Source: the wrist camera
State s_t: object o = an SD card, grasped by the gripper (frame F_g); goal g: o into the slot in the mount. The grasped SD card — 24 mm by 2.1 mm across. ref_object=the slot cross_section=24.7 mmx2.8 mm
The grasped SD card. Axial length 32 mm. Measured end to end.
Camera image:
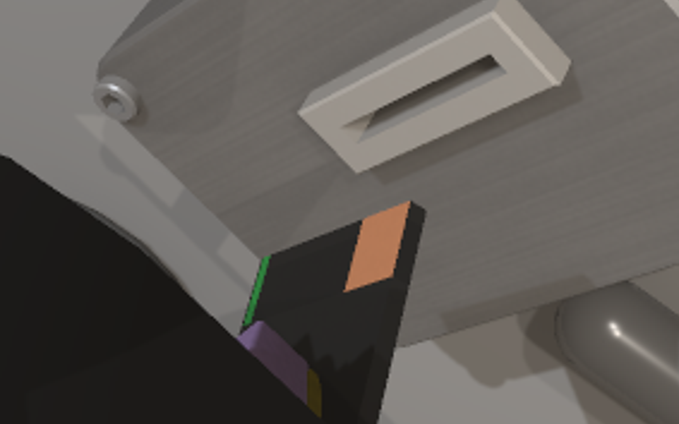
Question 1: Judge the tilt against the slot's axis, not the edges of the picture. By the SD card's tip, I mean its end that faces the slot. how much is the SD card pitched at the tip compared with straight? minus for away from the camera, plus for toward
+8°

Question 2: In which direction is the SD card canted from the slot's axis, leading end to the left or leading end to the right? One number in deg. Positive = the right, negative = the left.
-13

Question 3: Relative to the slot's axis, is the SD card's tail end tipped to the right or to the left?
Right
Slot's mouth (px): [419, 101]
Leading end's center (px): [339, 234]
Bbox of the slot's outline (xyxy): [339, 53, 507, 144]
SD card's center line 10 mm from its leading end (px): [315, 324]
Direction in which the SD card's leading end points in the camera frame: [0.24, -0.80, 0.55]

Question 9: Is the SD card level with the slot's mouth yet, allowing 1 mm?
No
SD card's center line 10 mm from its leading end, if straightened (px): [297, 308]
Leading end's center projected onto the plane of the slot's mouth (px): [416, 101]
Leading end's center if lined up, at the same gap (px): [342, 235]
